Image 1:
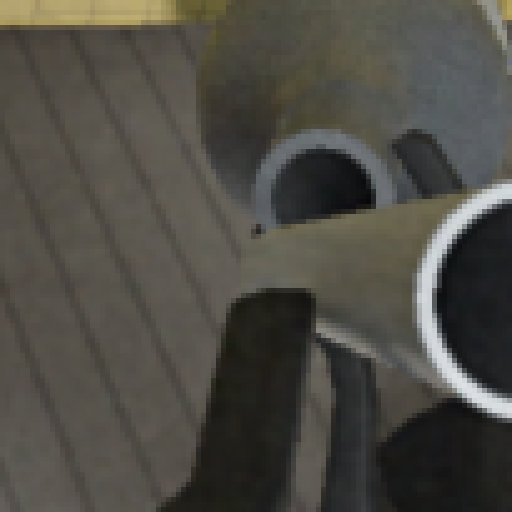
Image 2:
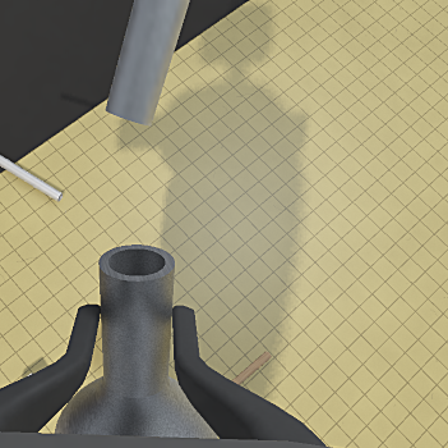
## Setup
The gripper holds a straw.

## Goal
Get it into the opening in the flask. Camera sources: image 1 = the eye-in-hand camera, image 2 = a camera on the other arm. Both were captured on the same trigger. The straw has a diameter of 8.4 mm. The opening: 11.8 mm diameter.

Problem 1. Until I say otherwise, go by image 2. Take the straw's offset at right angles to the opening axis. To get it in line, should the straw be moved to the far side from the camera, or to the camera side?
To the camera side, 0.8 mm.
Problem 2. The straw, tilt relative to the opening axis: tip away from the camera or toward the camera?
Toward
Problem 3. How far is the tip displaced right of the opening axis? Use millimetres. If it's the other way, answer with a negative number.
-1.6
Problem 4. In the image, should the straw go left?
No
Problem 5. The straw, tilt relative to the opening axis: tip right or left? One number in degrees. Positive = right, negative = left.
-17.3
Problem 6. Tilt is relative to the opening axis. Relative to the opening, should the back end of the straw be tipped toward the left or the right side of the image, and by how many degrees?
Toward the left side, 17.3 degrees
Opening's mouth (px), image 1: (323, 198)
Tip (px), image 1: (282, 270)
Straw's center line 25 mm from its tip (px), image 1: (304, 272)
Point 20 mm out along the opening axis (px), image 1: (308, 246)
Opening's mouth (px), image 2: (136, 261)
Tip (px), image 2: (128, 117)
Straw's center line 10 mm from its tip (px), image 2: (146, 55)
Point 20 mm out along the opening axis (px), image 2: (137, 164)
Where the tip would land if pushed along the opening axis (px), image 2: (128, 259)
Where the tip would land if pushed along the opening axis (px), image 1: (307, 201)
